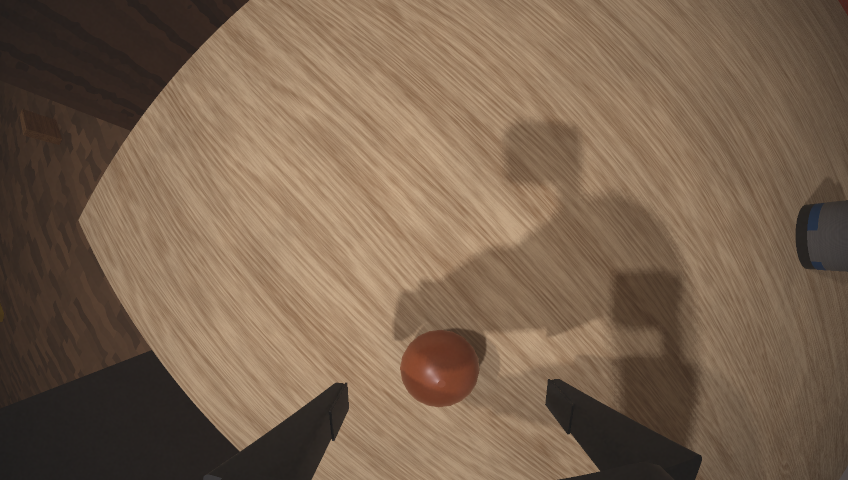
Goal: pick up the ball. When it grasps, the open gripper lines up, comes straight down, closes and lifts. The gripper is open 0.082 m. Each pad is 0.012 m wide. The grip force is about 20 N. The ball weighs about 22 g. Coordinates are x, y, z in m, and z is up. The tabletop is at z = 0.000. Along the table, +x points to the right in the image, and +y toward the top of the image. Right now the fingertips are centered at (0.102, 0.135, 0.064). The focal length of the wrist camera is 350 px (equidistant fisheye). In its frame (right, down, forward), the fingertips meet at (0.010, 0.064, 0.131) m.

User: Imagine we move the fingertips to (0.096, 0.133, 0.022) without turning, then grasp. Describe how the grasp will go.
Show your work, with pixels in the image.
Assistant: Open fingertips: (353, 366) and (509, 365)
Their height above the table: 0.022 m
Way in: clear.
The fingers overlap it by 0.019 m from their tips.
Width at the pads: 0.040 m
Once gripped, the pads press on it about 10° from head-on.
Weight: about 22 g
Center of mass: (439, 368), 0.001 m horizontally from the middle of where it's gripped
The pads can hold that.
Answer: It's held firmly, and lifts cleanly.

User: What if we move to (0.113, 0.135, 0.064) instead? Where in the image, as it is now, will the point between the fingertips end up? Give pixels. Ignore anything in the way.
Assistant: (477, 397)

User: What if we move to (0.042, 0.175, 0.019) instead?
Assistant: (329, 287)

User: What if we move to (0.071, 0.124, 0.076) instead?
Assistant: (371, 434)

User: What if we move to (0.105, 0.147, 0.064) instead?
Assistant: (457, 372)
